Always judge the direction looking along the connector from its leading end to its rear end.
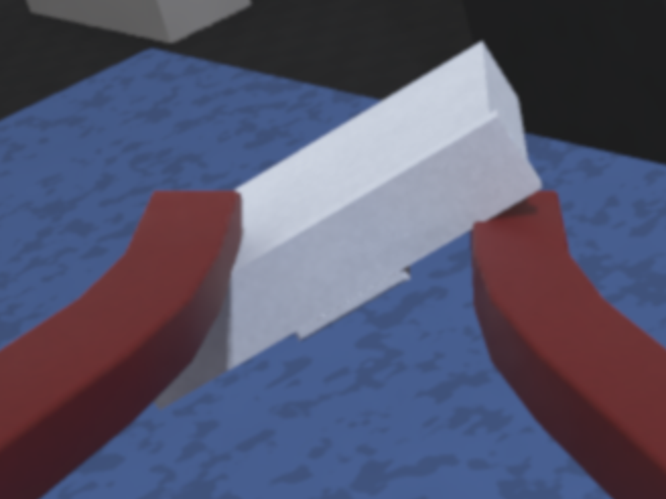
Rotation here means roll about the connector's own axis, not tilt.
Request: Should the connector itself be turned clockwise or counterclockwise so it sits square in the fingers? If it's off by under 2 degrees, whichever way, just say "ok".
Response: Counterclockwise

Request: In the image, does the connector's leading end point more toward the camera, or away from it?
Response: Away

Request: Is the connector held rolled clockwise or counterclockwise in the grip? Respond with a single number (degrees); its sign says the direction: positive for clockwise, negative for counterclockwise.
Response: 32
